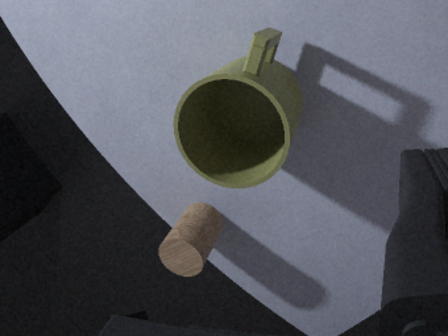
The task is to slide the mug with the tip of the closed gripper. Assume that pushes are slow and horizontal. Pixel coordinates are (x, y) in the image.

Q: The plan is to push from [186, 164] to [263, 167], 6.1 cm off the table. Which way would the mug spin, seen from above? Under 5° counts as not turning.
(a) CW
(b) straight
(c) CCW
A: c

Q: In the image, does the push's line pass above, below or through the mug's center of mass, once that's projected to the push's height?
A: Below it

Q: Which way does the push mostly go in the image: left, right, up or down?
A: right
